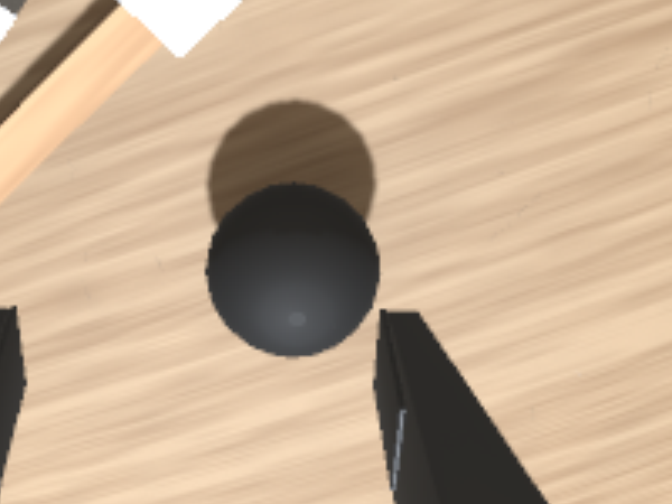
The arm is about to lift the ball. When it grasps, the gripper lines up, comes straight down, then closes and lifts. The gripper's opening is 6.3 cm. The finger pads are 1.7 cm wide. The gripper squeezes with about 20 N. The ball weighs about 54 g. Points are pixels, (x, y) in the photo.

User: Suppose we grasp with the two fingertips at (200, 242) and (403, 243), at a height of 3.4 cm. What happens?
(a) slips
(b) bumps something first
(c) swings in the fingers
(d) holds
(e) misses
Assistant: d
